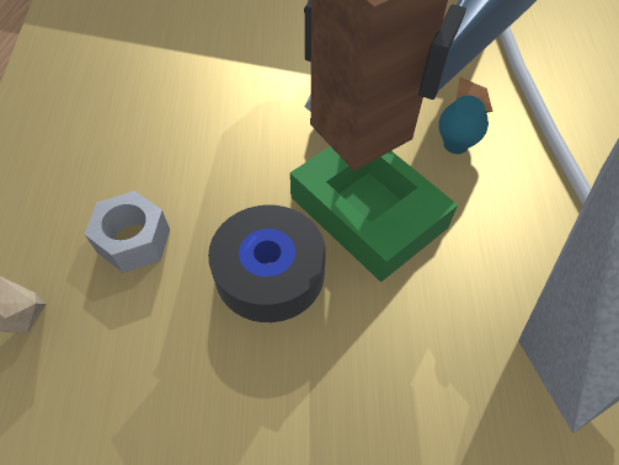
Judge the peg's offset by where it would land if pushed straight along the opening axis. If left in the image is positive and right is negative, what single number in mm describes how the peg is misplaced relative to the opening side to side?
+6.8 mm

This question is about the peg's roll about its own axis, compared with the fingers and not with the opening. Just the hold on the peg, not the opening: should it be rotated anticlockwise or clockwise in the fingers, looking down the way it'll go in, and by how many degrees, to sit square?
Anticlockwise, 31.3°

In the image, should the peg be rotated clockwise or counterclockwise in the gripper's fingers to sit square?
counterclockwise

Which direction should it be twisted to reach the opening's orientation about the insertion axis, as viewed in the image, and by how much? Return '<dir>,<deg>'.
counterclockwise,6.4
